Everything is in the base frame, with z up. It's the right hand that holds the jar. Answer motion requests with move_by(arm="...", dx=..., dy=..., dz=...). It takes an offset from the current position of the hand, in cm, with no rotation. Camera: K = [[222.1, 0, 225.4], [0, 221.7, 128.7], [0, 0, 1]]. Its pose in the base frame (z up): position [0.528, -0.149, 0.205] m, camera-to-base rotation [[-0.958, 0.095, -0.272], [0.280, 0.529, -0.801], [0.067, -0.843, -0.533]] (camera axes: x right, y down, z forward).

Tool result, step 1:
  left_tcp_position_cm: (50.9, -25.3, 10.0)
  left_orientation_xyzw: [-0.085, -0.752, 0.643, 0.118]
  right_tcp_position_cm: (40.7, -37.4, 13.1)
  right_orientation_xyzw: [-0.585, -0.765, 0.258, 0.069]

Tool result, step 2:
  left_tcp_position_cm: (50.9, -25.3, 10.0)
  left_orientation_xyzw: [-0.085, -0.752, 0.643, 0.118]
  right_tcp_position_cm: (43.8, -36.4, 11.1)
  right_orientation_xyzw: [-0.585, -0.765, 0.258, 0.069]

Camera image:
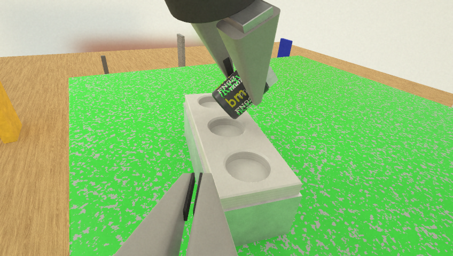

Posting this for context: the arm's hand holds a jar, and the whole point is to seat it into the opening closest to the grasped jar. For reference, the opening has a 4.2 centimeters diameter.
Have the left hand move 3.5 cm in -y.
move_by(arm="left", dx=0.0, dy=-3.5, dz=0.0)
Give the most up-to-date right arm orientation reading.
[-0.585, -0.765, 0.258, 0.069]
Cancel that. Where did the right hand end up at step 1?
(40.7, -37.4, 13.1)
